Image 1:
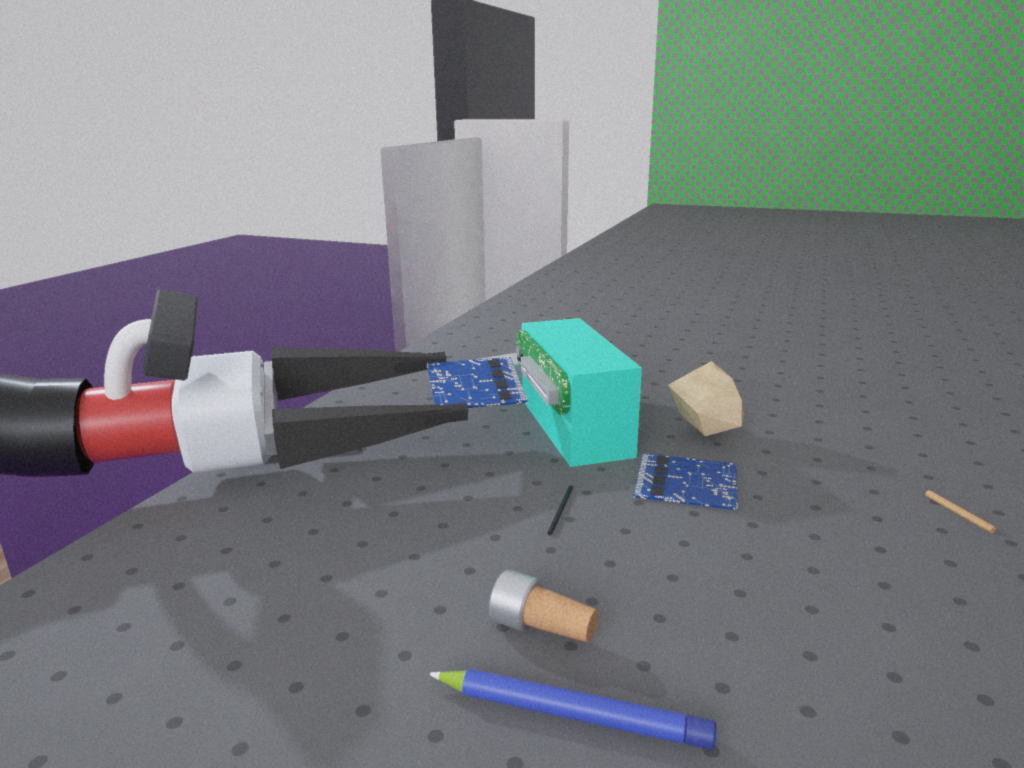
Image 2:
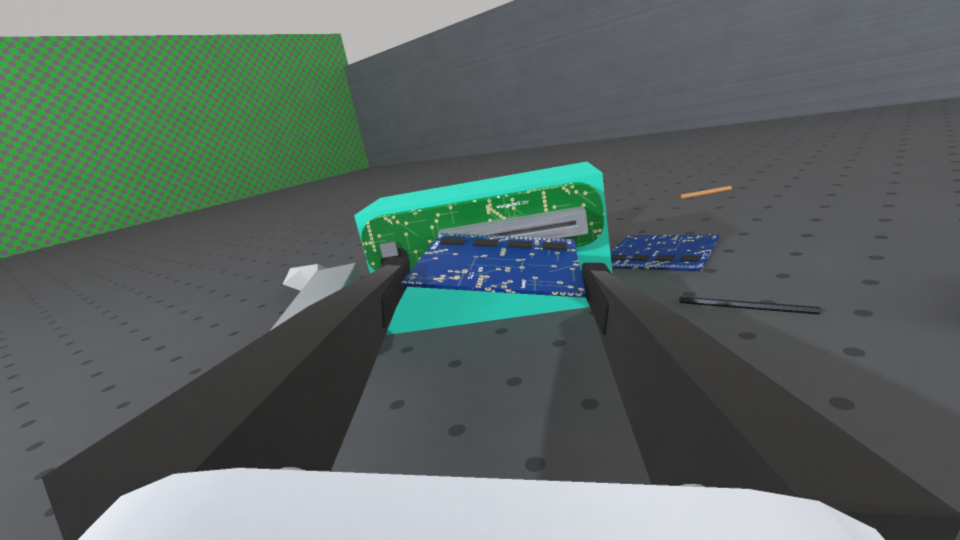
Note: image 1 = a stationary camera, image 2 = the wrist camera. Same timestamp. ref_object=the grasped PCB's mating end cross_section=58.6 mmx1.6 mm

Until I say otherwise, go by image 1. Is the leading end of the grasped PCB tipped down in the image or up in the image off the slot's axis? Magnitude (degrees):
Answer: down, 1°
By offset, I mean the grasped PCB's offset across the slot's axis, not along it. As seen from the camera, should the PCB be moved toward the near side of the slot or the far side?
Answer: near
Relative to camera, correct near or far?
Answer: Near
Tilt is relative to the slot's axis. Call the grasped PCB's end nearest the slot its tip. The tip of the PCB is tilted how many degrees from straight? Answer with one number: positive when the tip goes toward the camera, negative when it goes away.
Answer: +3°
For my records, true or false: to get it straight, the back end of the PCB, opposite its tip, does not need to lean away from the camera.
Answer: True
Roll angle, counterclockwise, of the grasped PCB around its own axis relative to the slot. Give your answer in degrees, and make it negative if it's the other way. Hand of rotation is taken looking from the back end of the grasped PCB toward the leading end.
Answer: -11
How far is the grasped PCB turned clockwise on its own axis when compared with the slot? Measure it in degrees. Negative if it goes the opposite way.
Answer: 11
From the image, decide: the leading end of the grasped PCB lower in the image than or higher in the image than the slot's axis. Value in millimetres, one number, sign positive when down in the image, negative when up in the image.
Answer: -2
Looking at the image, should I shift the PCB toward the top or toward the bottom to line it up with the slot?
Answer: Shift it toward the bottom of the image.
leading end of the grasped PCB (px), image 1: (518, 378)
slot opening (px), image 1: (533, 379)
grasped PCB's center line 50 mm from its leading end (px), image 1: (448, 384)
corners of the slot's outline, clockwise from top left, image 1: (522, 364), (546, 393), (546, 396), (522, 367)
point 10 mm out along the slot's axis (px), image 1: (520, 381)
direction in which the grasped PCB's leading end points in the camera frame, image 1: [0.98, -0.08, 0.18]
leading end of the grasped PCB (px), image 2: (506, 237)
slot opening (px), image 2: (511, 233)
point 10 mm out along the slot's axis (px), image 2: (511, 239)
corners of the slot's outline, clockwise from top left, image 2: (450, 241), (575, 221), (575, 225), (451, 245)
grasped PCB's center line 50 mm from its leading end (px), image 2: (495, 277)
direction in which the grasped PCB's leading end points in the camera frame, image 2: [0.13, -0.33, 0.93]
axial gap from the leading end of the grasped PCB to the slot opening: 10 mm
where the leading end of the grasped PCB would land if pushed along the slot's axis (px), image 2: (506, 231)
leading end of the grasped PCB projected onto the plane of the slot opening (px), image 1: (532, 377)
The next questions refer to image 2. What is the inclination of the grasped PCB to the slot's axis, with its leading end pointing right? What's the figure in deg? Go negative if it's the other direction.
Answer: 3
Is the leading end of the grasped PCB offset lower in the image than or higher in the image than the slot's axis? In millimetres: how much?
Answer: higher, 1 mm
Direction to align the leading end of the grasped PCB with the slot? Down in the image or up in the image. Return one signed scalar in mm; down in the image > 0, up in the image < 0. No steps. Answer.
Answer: 1
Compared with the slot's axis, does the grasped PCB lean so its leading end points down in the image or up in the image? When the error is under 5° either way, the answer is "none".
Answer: none
